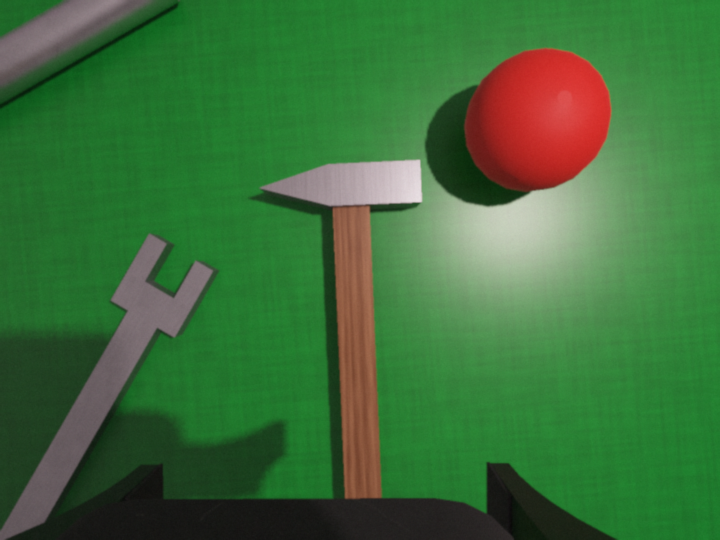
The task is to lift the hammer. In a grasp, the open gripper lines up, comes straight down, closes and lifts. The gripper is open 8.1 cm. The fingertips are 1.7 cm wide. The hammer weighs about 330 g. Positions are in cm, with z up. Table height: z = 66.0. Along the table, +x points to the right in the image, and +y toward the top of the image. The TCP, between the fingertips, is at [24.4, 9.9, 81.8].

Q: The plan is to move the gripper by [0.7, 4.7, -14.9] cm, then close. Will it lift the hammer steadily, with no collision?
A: Yes

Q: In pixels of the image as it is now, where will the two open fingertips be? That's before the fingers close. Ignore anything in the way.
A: [289, 285] and [427, 284]
